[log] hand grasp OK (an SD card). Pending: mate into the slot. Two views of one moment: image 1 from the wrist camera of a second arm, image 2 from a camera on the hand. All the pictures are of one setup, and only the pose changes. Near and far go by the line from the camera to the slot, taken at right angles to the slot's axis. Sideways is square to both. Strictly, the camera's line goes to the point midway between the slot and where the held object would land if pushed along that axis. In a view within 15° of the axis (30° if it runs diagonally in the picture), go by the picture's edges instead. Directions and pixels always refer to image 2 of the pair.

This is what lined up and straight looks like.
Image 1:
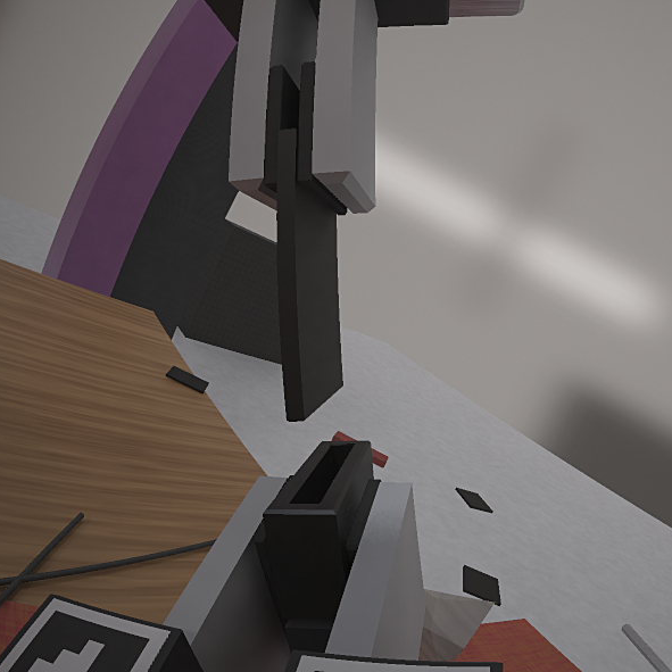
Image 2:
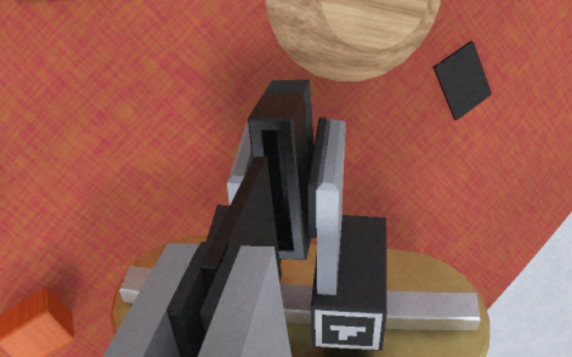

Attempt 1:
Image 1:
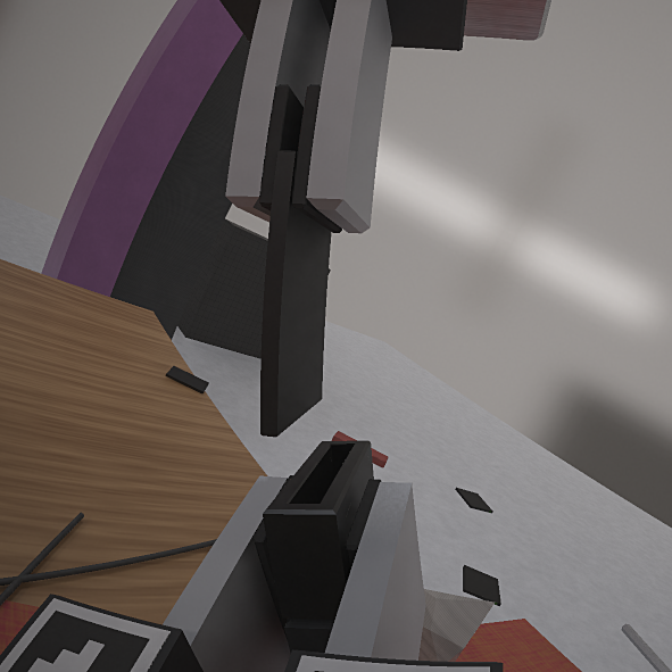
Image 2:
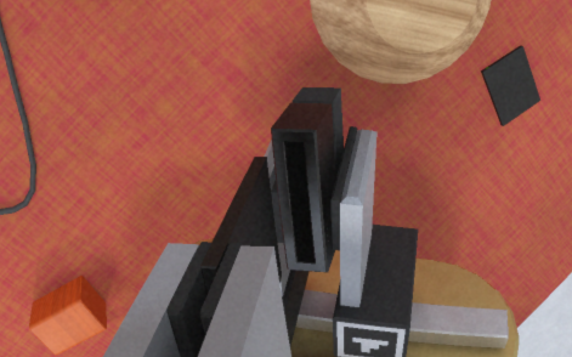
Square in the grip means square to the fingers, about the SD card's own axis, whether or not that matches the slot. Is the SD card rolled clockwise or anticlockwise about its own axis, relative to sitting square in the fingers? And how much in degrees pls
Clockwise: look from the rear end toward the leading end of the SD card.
0°
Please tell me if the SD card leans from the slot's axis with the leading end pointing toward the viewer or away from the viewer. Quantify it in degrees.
Away, 3°
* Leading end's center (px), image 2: [268, 218]
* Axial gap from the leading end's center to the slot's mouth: 7.1 mm

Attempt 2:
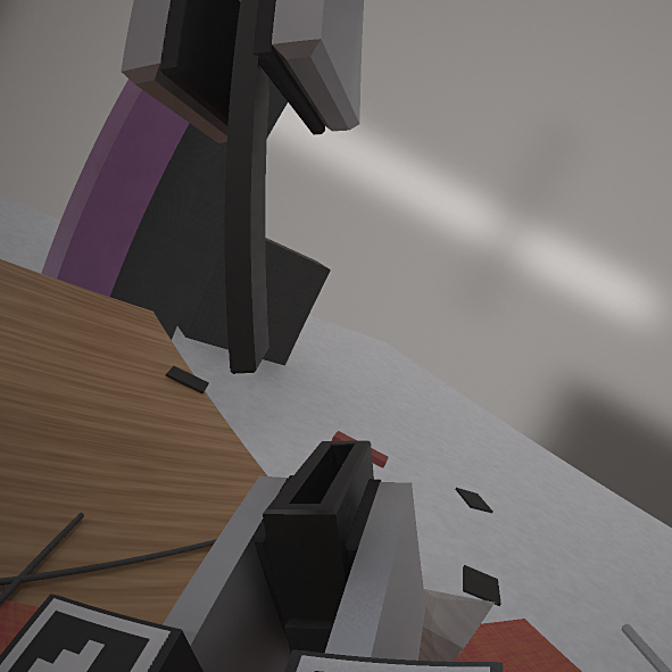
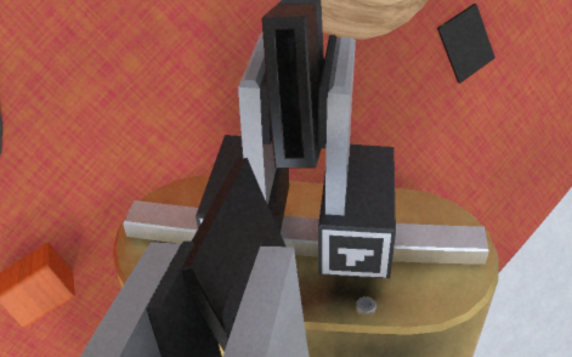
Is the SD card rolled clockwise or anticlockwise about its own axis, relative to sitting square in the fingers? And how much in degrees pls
Anticlockwise, 16°
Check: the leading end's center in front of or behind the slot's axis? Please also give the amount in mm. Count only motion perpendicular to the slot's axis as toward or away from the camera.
Behind, 16.1 mm
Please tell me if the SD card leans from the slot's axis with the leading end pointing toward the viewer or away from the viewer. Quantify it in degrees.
0°
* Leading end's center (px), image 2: [268, 218]
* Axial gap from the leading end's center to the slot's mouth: 16.5 mm
